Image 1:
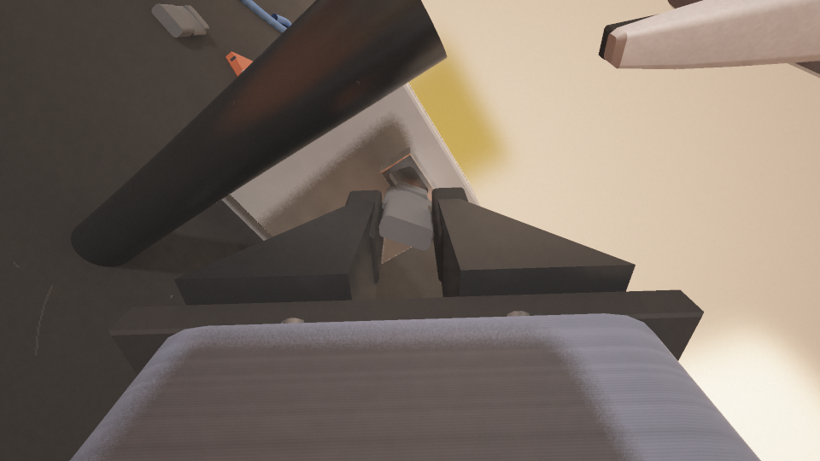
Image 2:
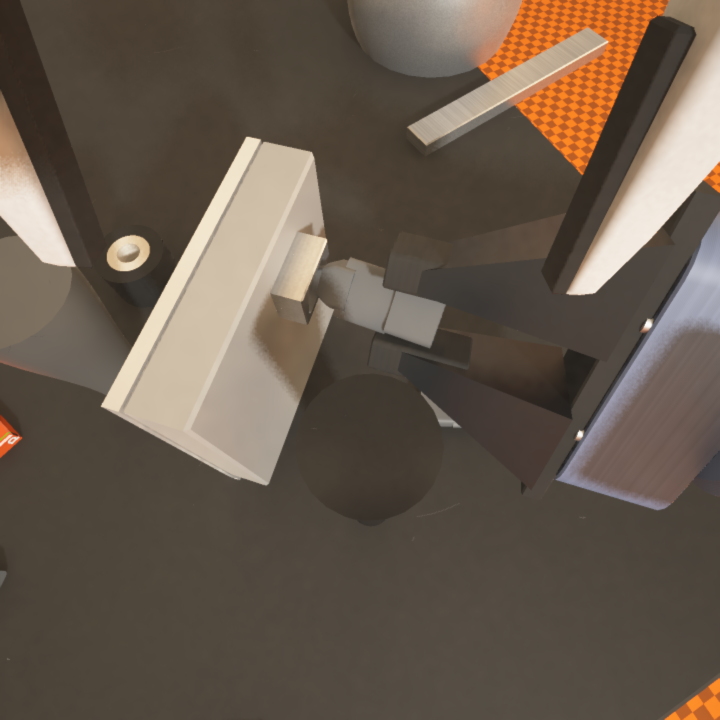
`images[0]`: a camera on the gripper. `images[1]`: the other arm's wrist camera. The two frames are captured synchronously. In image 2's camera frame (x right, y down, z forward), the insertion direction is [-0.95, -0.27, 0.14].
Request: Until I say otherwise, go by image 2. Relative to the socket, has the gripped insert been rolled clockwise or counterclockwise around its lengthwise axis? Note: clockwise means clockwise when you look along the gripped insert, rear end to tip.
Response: Counterclockwise
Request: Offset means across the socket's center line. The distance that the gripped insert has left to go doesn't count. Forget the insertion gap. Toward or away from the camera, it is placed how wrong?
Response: Too far away from the camera
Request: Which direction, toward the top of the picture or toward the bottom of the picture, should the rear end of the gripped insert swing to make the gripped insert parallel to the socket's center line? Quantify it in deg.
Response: Up, 4.2 degrees
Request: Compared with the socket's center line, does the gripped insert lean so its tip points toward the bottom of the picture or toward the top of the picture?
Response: Up
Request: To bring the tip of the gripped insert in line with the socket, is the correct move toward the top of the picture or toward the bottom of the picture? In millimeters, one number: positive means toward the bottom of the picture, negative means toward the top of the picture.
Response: 0.9
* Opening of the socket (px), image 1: (410, 185)
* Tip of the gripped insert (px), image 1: (410, 191)
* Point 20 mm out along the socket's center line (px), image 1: (411, 209)
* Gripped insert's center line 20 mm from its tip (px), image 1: (408, 213)
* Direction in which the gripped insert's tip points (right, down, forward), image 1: [0.03, -0.43, 0.90]
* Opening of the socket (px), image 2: (317, 282)
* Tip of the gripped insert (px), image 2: (322, 280)
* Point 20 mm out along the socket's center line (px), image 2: (388, 301)
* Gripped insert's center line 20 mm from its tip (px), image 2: (390, 303)
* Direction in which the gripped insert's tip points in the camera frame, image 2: [-0.93, -0.34, 0.16]
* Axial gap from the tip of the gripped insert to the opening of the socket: 0.5 mm
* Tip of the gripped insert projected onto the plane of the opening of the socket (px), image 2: (320, 280)
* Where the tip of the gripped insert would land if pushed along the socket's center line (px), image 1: (410, 190)
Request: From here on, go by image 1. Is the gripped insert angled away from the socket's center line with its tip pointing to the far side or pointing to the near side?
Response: Far side
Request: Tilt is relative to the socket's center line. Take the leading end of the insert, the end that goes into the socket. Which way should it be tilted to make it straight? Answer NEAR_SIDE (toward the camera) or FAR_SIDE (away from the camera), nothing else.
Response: NEAR_SIDE
